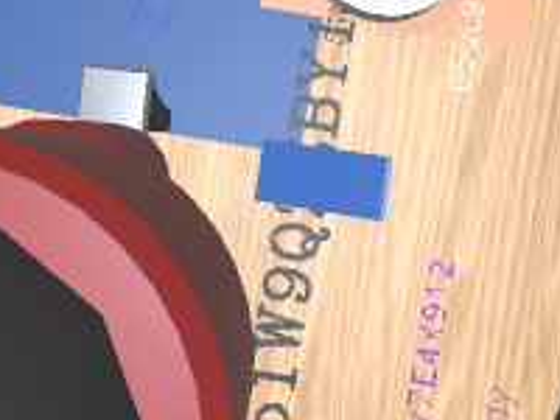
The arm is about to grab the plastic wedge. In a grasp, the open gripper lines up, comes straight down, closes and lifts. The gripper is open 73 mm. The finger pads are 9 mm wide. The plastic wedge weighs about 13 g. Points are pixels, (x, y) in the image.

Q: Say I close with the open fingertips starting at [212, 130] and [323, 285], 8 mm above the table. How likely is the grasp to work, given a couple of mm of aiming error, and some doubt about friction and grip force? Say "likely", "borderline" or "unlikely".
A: unlikely
